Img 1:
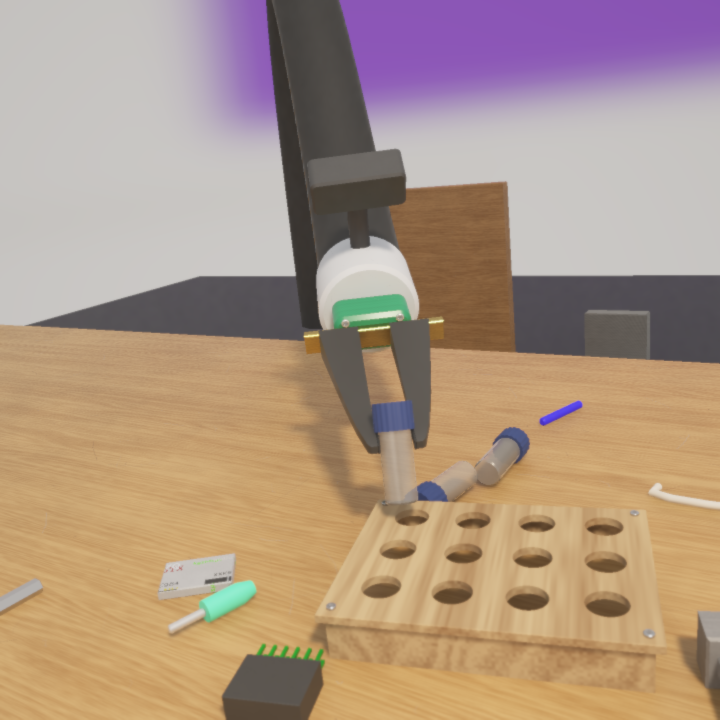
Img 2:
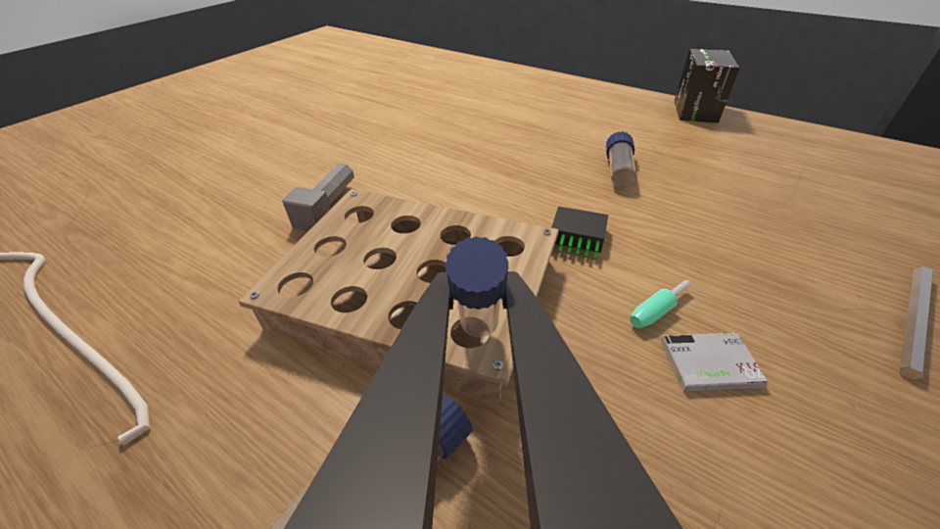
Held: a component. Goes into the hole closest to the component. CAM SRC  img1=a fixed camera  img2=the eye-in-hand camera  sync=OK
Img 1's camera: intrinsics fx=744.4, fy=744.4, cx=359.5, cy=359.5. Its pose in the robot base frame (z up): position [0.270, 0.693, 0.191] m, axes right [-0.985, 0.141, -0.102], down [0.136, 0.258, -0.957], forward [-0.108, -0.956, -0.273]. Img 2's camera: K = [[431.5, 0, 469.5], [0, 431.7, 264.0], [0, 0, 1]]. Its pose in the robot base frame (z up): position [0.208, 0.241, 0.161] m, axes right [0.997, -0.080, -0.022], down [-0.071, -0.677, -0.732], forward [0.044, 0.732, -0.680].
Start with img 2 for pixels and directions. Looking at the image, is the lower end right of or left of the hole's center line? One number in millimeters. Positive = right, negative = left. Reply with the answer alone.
4.3
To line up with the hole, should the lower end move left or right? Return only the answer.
Left
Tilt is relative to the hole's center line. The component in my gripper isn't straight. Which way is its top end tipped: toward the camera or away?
Toward the camera.
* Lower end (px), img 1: (401, 502)
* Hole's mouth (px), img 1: (412, 517)
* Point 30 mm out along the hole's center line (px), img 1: (406, 462)
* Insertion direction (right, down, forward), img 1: [0.10, 0.96, 0.27]
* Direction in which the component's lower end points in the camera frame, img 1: [0.10, 0.99, -0.05]
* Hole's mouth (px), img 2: (469, 332)
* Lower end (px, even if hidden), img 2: (479, 319)
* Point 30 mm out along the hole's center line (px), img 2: (468, 284)
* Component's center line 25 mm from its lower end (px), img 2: (478, 295)
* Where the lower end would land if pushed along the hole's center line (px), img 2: (479, 332)
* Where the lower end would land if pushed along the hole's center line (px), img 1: (403, 518)
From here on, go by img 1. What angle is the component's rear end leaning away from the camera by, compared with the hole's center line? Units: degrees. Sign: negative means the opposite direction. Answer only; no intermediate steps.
19
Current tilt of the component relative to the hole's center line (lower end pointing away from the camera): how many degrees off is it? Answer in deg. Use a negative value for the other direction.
-19
